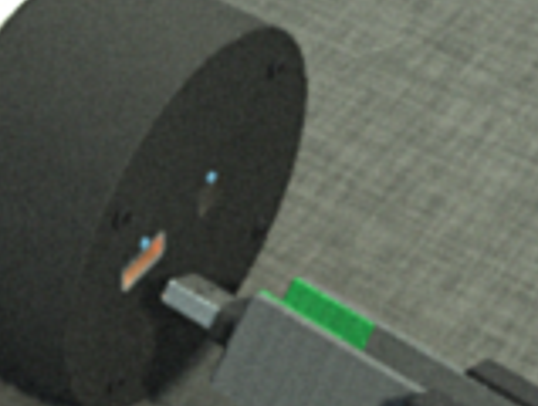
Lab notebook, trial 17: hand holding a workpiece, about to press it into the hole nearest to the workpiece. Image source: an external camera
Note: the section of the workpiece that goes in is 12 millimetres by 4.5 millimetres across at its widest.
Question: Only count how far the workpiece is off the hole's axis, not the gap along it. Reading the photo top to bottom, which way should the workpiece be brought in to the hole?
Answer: Toward the top

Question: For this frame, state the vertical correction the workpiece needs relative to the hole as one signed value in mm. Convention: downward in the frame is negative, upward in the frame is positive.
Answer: +1 mm

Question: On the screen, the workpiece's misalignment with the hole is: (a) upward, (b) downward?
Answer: (b) downward
